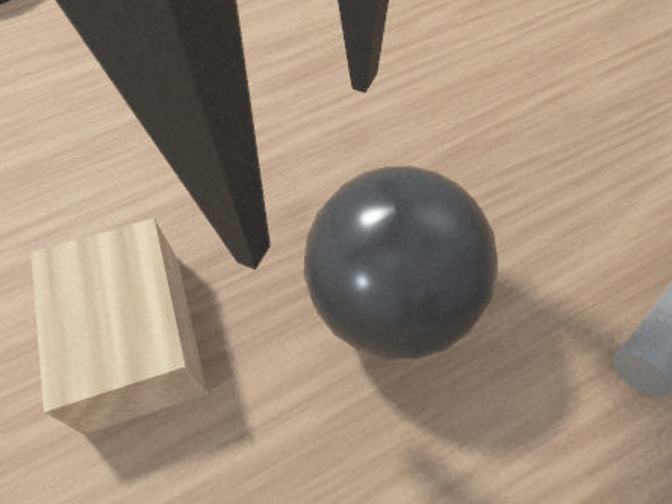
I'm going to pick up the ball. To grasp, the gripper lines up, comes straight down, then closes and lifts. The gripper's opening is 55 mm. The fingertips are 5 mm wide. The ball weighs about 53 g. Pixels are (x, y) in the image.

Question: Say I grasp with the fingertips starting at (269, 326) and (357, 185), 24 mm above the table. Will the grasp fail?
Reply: Yes.
